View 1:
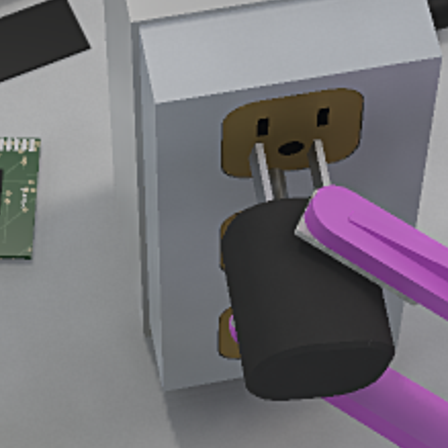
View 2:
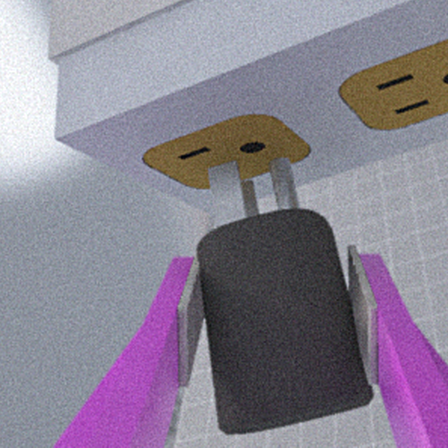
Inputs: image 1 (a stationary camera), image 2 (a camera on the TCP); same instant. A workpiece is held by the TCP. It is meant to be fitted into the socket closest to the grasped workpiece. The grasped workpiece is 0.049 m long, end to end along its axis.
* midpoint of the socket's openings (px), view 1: (292, 134)
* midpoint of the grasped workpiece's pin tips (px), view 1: (278, 158)
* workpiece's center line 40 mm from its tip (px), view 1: (313, 335)
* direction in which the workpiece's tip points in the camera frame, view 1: [-0.18, -0.84, 0.50]
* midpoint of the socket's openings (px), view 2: (229, 155)
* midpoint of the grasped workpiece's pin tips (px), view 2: (253, 167)
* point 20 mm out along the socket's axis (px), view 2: (239, 245)
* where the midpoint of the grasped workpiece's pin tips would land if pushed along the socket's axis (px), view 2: (251, 155)
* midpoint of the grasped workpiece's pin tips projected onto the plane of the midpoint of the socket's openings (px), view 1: (275, 146)
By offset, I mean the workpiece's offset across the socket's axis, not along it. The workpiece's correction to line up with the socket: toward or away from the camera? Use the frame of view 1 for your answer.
Toward
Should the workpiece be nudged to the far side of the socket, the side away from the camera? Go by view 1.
No
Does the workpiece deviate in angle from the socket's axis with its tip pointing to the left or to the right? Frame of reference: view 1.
right
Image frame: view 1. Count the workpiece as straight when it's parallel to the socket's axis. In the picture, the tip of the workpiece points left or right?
right
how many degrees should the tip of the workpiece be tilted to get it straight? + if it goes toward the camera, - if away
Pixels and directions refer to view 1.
-2°
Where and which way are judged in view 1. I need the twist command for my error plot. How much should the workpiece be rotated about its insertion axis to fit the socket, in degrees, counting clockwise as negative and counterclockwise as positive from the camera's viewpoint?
11°
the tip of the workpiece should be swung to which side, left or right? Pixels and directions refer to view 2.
right
